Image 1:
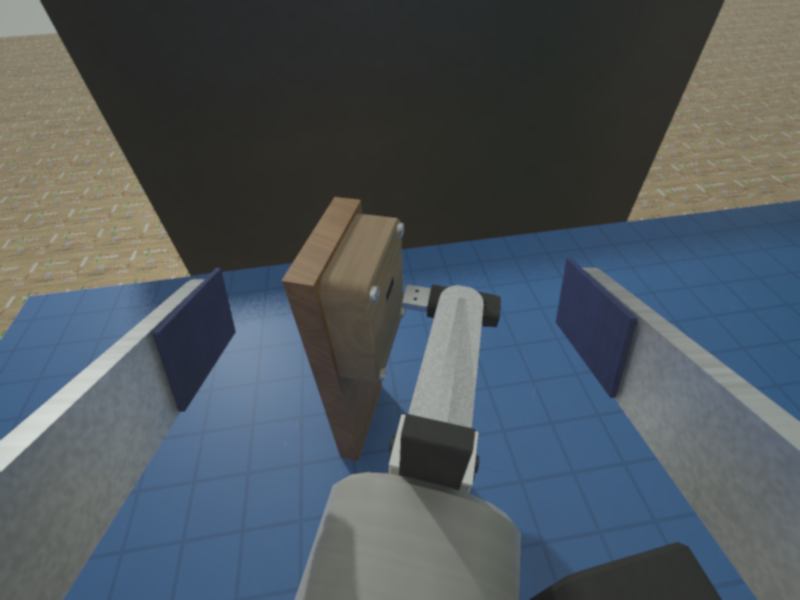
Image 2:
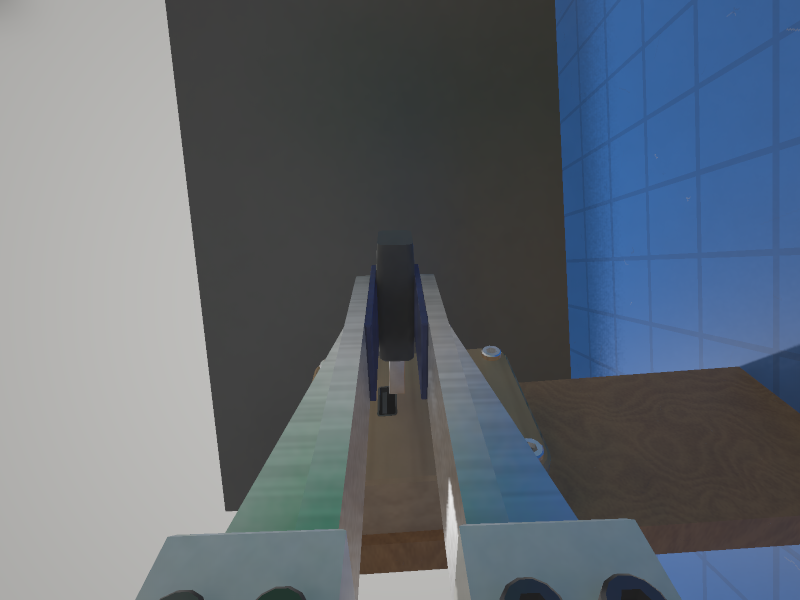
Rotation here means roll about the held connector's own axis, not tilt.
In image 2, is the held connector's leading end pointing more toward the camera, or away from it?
Away
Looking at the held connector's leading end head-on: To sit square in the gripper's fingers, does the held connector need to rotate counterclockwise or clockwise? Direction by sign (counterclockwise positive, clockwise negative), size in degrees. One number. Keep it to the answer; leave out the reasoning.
0
